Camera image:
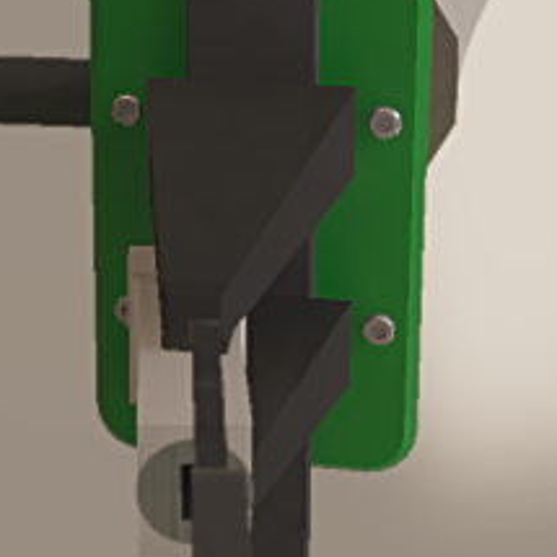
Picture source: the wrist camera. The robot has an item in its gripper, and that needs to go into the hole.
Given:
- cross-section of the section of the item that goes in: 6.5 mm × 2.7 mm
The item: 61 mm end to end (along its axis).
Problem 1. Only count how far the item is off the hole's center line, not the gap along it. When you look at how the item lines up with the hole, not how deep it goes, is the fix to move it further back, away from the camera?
Yes
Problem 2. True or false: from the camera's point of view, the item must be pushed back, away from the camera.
True
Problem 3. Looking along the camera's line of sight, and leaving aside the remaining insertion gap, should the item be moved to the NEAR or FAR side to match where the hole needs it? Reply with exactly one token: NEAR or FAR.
FAR
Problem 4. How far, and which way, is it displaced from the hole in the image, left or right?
2.1 mm right
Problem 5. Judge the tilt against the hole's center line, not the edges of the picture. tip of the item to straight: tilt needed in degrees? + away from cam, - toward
+8°
